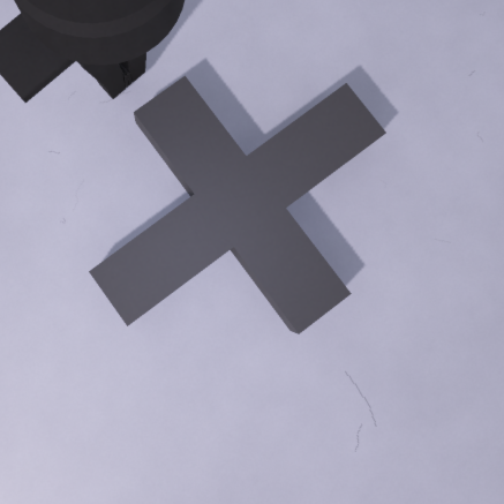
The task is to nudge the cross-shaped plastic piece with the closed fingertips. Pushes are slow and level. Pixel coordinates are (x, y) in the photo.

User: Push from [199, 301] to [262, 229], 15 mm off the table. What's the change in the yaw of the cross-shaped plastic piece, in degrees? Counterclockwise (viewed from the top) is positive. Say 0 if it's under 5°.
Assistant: 14
